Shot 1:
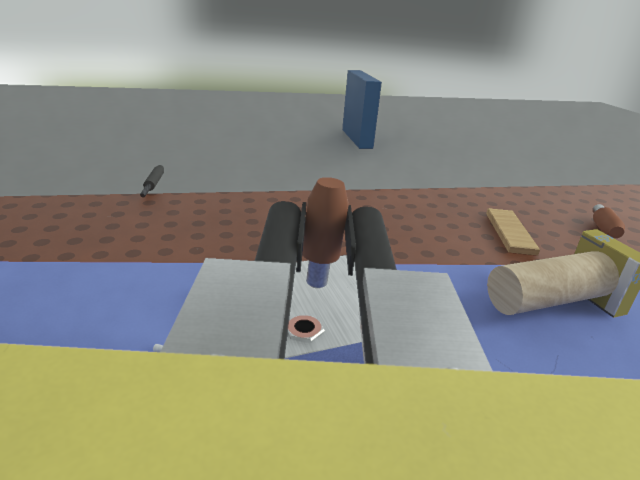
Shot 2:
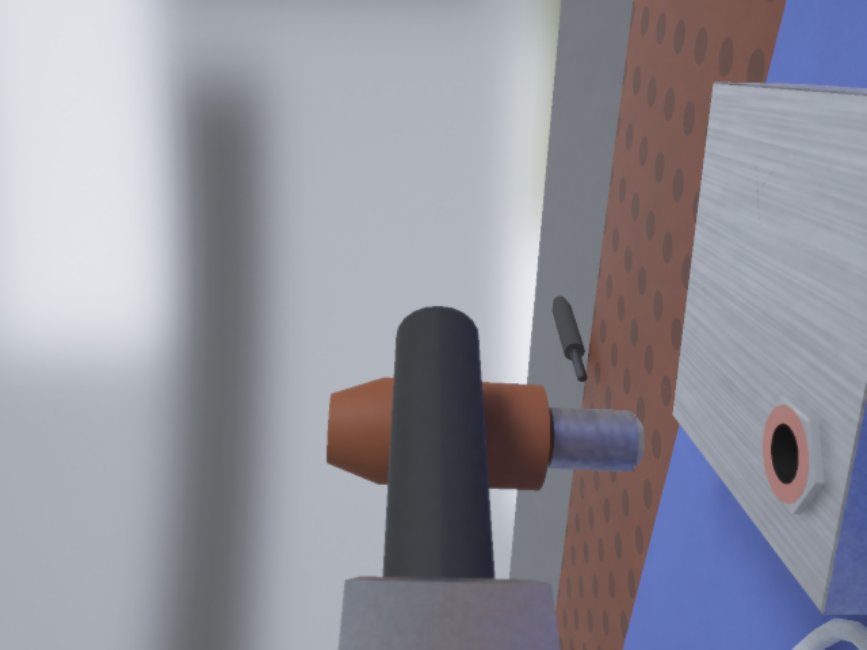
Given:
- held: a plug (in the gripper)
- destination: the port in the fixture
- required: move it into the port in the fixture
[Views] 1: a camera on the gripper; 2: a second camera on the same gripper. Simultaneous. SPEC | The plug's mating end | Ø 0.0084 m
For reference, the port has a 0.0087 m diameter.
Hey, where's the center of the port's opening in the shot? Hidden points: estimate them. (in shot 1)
(304, 326)

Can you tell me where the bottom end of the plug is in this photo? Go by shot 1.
(316, 284)

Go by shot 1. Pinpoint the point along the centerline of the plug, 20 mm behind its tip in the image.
(322, 239)

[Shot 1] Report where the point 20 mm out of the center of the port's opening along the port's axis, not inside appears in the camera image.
(307, 286)

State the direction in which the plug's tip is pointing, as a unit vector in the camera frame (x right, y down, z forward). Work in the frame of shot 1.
[-0.12, 0.87, 0.48]

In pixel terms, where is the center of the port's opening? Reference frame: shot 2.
(784, 453)

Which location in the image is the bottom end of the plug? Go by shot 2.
(637, 441)

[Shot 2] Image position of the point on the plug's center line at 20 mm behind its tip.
(495, 435)

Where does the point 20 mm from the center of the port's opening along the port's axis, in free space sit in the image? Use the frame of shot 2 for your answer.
(647, 453)

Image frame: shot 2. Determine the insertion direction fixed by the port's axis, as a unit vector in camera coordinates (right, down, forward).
[1.00, 0.01, 0.04]

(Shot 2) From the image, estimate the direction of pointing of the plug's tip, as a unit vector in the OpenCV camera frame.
[1.00, 0.05, 0.07]

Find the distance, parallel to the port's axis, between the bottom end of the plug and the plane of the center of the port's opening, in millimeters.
22.3 mm

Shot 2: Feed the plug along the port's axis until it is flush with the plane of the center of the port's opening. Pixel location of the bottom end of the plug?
(795, 442)

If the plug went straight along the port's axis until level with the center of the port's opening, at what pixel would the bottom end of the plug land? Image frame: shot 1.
(313, 328)

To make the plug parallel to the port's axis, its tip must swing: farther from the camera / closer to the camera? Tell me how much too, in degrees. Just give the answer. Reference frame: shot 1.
0°

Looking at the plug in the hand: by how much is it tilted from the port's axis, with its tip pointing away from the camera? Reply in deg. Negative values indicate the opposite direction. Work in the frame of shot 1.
0

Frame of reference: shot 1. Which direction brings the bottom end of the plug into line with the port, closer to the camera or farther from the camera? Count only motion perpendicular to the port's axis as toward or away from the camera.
Farther

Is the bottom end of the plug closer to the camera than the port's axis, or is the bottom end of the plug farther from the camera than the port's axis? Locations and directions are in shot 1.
Closer

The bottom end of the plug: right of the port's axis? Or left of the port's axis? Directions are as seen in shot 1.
Right

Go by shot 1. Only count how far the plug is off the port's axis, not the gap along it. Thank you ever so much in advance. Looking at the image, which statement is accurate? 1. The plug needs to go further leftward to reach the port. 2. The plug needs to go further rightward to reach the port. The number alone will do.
1

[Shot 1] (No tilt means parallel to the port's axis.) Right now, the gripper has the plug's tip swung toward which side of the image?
Left

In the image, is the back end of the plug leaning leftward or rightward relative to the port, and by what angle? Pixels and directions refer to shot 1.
Rightward, 3°
